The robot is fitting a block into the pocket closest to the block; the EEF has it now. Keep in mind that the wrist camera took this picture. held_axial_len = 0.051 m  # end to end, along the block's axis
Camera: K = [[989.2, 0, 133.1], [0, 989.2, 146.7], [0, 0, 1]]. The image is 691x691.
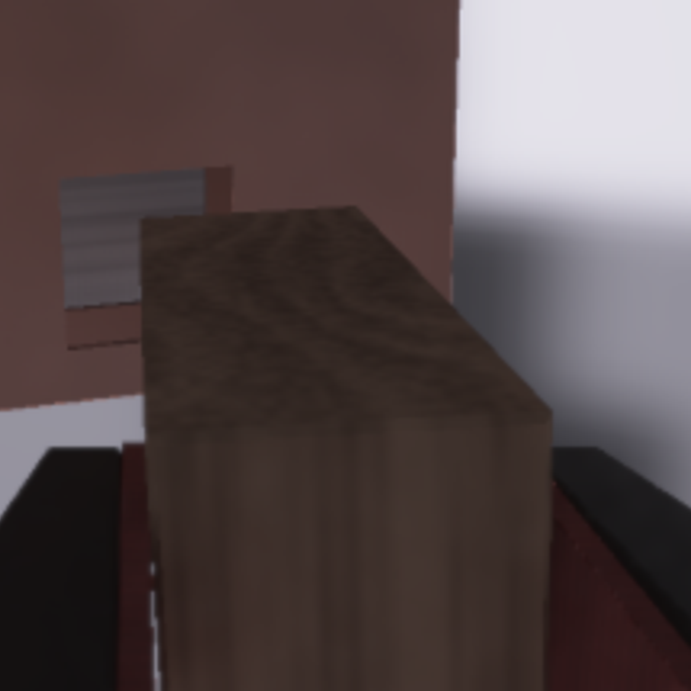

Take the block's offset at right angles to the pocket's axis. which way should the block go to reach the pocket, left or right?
left
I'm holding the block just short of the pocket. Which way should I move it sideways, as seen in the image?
Left.
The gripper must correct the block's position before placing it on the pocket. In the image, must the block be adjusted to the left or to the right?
To the left
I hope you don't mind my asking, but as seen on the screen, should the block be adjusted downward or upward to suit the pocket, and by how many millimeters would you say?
Downward, 3 mm
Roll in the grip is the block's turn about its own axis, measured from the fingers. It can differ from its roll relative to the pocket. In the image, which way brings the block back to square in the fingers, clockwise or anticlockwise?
clockwise
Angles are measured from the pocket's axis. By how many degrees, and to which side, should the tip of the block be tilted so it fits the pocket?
11° to the left
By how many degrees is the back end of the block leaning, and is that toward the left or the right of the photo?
11°, toward the left.
